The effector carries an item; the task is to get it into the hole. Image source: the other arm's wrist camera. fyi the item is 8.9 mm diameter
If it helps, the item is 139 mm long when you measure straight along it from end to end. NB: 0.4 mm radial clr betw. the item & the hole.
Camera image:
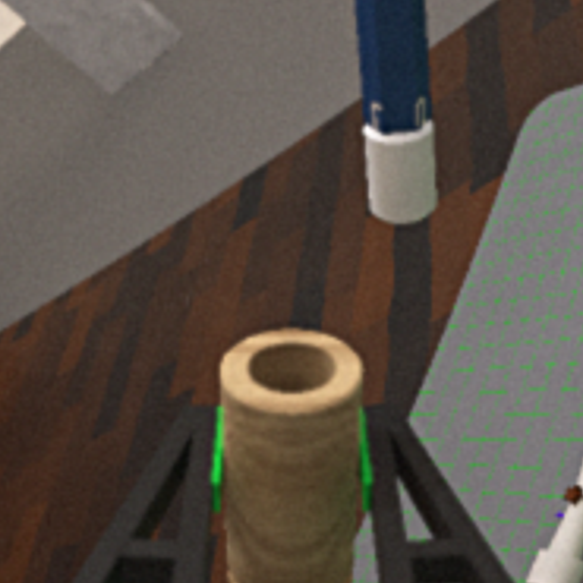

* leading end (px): [403, 210]
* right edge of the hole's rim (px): [336, 368]
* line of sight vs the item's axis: 58°
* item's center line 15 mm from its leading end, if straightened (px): [407, 110]
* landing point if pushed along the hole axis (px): [403, 218]
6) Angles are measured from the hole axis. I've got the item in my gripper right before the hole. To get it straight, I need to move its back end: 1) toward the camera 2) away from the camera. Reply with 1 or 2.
2
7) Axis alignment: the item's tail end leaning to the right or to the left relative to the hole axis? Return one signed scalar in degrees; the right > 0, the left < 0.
-5
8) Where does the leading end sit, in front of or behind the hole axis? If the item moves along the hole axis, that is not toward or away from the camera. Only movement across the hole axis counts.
behind
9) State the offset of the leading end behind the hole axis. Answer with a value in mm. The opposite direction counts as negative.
34.2
